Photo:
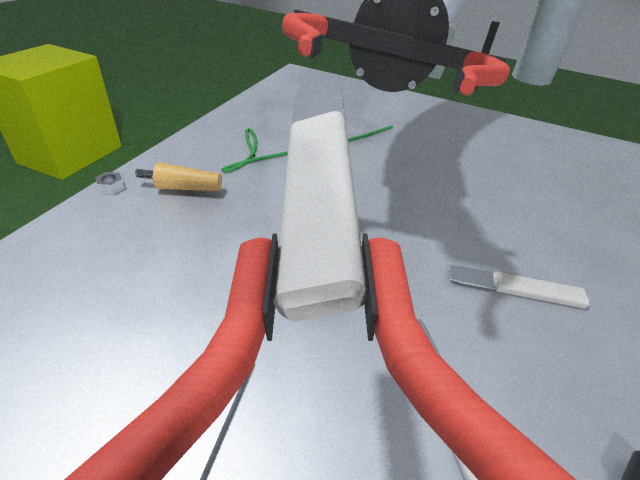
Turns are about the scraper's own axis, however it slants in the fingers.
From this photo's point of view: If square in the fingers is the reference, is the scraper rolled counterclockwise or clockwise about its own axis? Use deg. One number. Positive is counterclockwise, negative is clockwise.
16.3

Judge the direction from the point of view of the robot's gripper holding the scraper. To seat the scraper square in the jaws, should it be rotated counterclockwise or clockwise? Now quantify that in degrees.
clockwise, 16.3 degrees
